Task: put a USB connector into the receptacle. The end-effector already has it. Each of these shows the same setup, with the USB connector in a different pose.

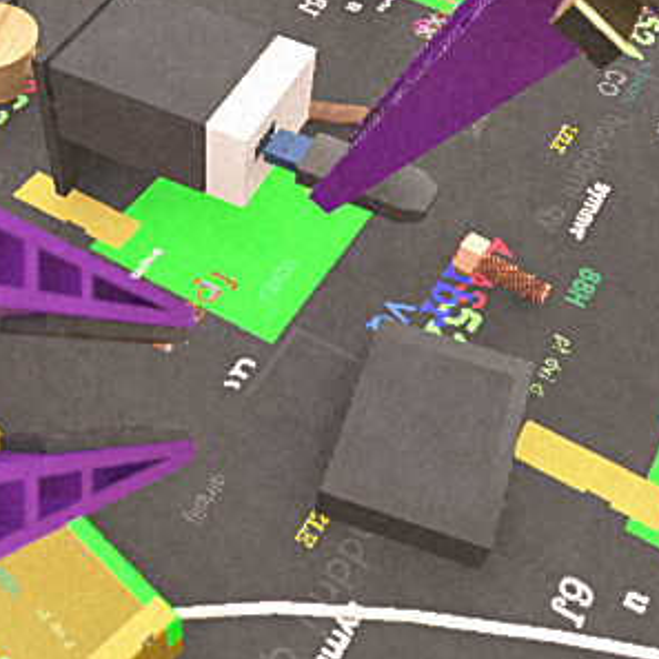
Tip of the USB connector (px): (271, 144)
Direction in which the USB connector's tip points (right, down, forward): [-0.89, -0.40, 0.23]
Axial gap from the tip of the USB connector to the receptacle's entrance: 2 mm

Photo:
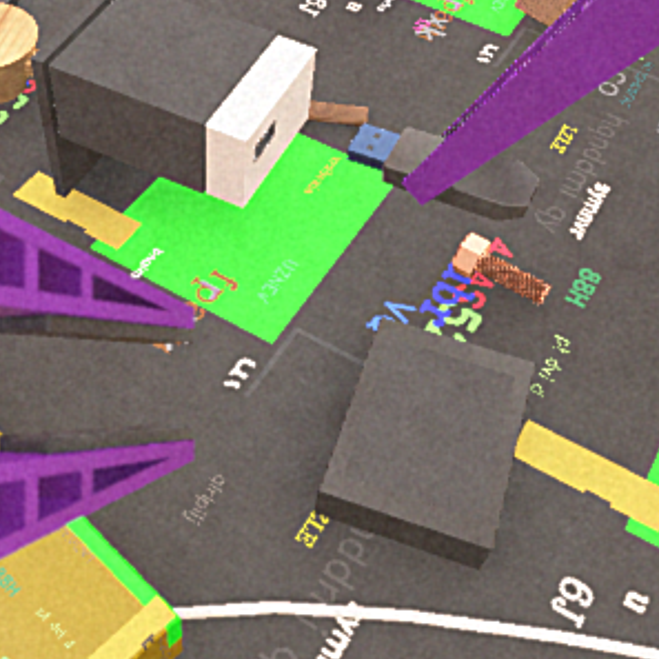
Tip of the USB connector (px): (355, 141)
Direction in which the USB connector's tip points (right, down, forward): [-0.88, -0.37, 0.28]
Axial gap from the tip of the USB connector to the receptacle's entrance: 29 mm

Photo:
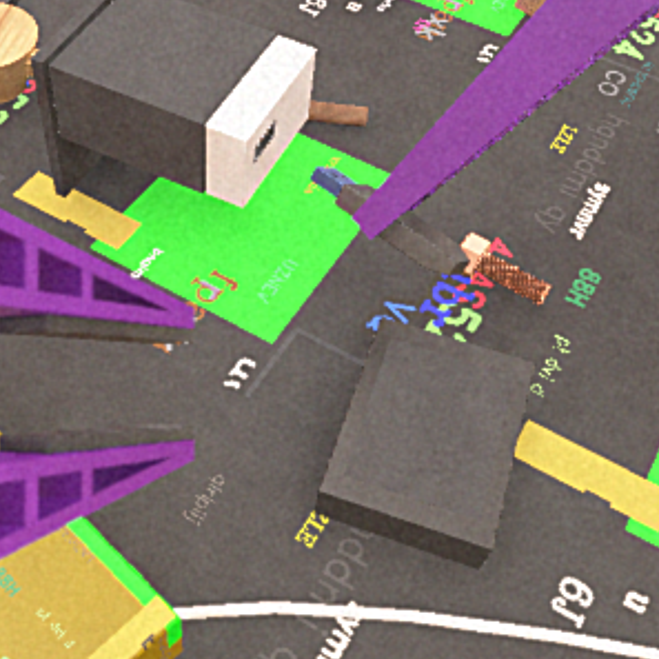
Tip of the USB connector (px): (321, 173)
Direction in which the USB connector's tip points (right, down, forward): [-0.71, -0.60, 0.37]
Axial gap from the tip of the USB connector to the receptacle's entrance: 21 mm

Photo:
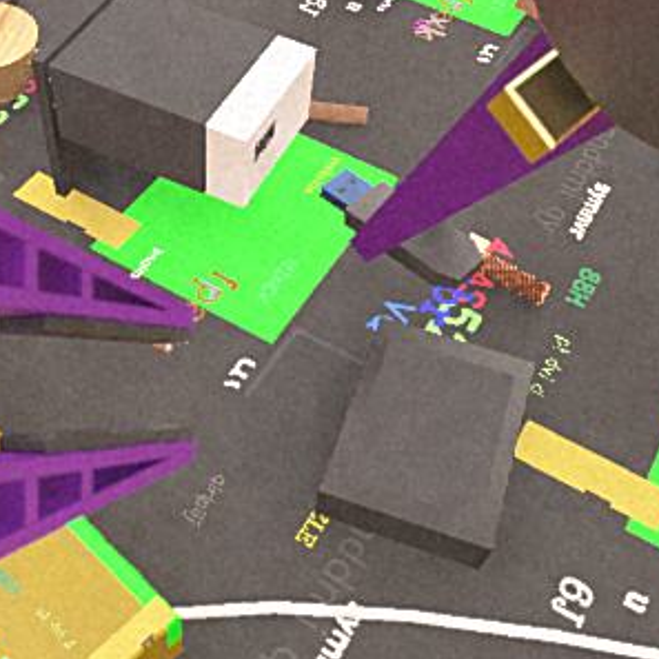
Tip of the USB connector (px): (332, 182)
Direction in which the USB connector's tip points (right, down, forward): [-0.71, -0.59, 0.39]
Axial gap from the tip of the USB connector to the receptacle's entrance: 24 mm
